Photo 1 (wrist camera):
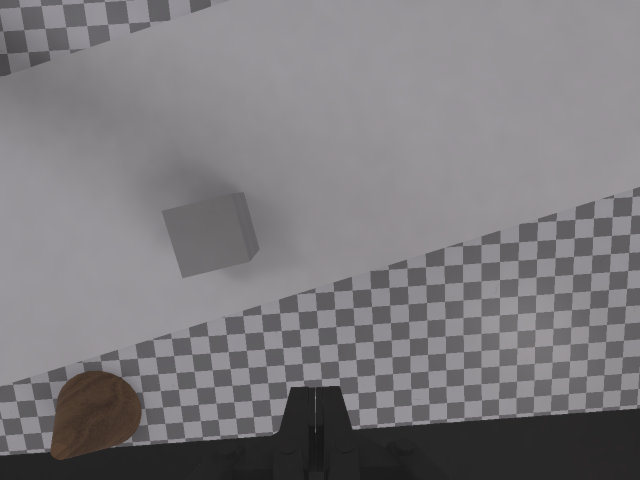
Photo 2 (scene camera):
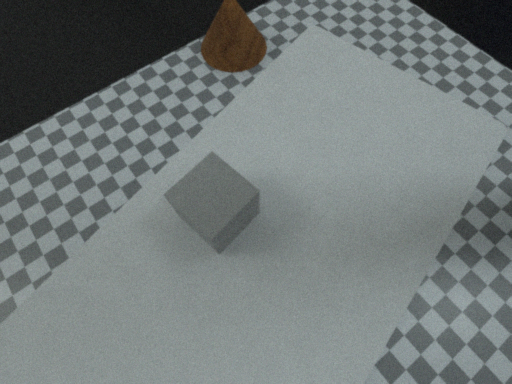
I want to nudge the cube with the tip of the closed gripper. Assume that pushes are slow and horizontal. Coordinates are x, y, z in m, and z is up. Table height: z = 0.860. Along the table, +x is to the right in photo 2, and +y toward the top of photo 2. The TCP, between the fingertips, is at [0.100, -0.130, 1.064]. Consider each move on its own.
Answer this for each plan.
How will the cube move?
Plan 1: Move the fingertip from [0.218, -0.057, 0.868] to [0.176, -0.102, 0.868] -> It slides, and turns counterclockwise by about 60° (seen from above).
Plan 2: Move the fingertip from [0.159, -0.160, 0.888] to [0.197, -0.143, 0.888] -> It slides, and turns counterclockwise by about 40° (seen from above).
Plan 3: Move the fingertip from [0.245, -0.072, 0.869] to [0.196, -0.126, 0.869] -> It slides, and turns clockwise by about 25° (seen from above).
